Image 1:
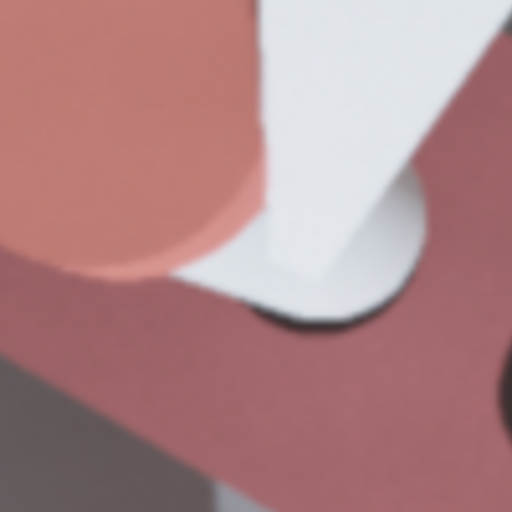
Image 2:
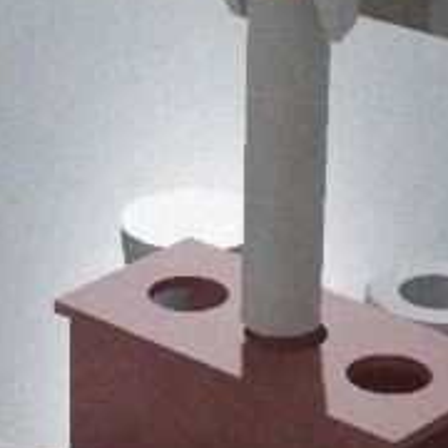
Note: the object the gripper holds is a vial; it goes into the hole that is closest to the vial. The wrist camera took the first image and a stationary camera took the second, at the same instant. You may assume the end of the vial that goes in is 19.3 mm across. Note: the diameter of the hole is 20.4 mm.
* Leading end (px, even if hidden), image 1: (325, 217)
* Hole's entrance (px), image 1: (318, 230)
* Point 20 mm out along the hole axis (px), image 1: (285, 212)
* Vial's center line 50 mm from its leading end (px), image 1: (231, 162)
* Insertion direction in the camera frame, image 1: [0.17, 0.11, 0.98]
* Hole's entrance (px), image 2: (285, 332)
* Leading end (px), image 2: (280, 321)
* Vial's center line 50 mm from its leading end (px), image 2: (286, 130)
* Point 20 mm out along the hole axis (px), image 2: (288, 257)
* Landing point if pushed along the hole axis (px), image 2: (280, 333)
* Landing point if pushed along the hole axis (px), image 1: (330, 220)
